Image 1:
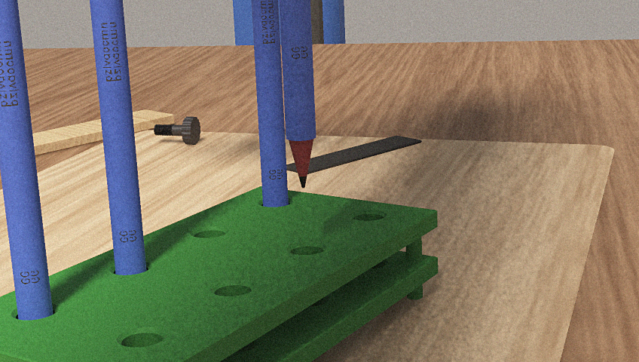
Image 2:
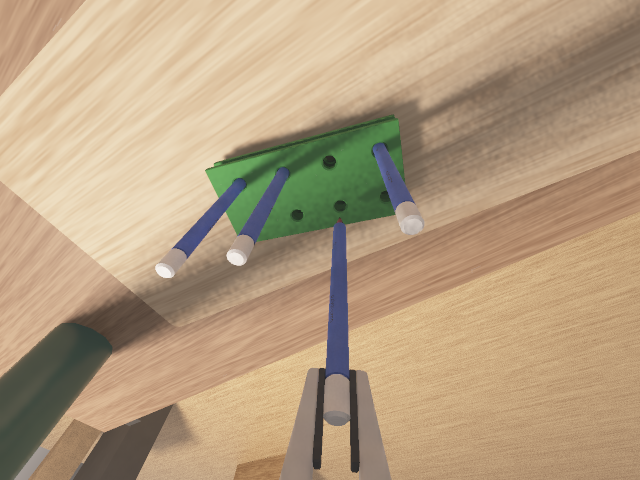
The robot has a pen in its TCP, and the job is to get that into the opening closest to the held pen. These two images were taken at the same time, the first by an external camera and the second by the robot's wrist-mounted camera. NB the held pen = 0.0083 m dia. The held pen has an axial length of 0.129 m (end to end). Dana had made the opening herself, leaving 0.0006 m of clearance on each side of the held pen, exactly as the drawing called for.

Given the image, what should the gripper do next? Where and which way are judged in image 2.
It's lined up and straight, so push it straight in.
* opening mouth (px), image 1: (306,248)
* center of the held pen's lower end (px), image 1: (303,187)
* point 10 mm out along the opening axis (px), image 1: (305,214)
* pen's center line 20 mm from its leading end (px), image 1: (300,116)
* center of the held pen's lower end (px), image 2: (339,217)
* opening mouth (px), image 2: (340,206)
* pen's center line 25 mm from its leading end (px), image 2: (339,236)
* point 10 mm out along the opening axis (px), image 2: (340,212)
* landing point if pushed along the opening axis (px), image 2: (340,206)
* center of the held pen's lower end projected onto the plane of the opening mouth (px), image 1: (306,248)
